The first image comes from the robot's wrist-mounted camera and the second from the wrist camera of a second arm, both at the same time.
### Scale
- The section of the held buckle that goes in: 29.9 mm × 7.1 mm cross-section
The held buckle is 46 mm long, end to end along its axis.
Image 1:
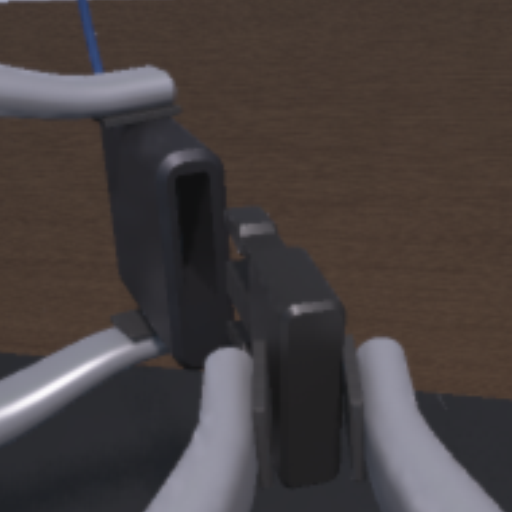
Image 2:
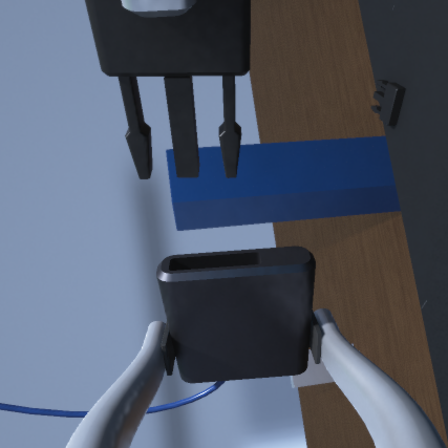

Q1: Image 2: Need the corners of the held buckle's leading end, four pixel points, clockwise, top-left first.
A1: (142, 167), (236, 165), (236, 177), (138, 179)
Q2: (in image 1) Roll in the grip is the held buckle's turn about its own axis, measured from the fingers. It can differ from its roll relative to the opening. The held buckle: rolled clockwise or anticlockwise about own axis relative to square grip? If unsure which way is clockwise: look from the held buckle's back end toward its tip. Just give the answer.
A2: Clockwise
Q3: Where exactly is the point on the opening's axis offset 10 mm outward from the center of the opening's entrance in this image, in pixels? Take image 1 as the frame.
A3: (212, 256)
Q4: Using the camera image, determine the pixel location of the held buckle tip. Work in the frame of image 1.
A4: (243, 271)
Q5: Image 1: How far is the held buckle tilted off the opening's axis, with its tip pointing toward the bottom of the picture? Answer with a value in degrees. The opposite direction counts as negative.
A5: -2.7
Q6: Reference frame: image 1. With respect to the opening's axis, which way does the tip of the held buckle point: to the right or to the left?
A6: Right
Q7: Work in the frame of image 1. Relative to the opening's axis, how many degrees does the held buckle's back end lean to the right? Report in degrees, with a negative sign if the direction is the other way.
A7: -7.3
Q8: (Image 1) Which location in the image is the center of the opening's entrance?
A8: (197, 240)
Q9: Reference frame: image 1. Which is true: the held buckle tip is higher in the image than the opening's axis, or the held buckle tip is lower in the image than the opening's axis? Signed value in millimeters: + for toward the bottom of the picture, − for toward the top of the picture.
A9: -4.5
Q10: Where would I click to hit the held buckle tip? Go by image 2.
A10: (188, 172)
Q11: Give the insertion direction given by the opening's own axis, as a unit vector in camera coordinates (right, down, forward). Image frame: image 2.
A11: [0.05, 0.77, 0.64]
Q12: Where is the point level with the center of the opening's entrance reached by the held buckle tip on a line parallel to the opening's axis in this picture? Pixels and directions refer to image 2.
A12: (201, 262)
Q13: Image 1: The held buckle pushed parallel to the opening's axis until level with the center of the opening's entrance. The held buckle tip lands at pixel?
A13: (194, 220)
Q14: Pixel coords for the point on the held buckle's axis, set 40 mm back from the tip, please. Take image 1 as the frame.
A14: (302, 380)
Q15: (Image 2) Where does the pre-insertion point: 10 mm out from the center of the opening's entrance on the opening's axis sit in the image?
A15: (212, 234)
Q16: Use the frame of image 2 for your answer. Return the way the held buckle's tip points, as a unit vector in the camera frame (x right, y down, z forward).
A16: [-0.01, 0.68, 0.73]
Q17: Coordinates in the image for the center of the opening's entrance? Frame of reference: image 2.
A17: (215, 261)
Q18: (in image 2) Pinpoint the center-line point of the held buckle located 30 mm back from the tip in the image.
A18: (175, 46)
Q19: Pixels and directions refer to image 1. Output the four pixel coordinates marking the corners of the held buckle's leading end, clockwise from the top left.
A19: (223, 208), (260, 205), (261, 330), (227, 334)
